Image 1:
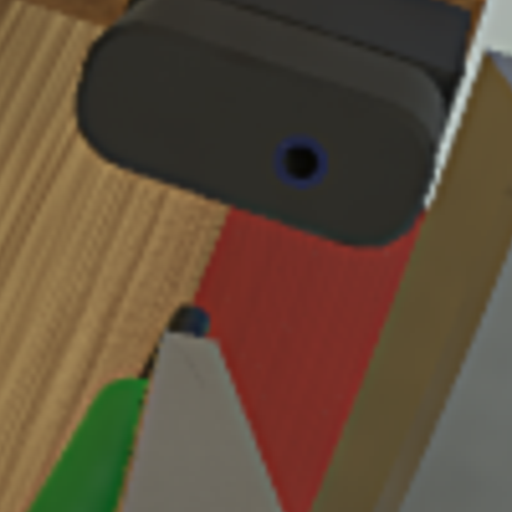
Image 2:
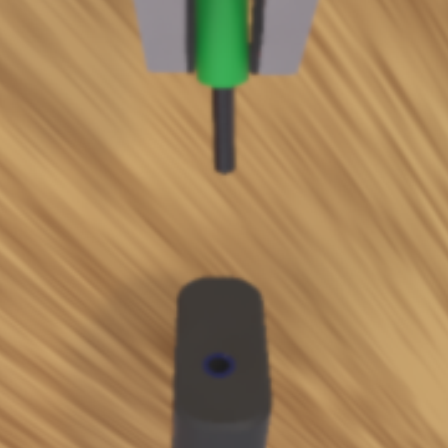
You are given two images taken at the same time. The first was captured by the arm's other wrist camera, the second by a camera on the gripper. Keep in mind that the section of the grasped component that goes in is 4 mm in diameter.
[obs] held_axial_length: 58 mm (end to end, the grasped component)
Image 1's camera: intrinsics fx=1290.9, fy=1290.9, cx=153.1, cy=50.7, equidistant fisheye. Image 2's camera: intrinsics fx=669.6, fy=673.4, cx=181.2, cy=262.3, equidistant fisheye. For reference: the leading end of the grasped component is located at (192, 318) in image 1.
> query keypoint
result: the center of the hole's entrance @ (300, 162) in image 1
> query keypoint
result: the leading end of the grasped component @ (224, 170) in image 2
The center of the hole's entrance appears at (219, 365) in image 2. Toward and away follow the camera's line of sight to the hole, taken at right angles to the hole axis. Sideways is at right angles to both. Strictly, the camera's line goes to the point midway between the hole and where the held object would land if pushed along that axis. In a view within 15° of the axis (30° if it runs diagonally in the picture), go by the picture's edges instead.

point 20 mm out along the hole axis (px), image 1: (273, 221)
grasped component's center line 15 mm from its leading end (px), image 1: (149, 401)
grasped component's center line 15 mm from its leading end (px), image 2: (223, 93)
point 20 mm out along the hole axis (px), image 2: (222, 296)
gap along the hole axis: 47 mm
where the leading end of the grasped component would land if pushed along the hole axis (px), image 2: (217, 354)
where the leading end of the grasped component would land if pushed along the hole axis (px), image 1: (276, 156)
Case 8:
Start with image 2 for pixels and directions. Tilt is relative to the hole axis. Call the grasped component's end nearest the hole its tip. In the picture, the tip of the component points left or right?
right
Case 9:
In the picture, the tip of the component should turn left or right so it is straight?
left
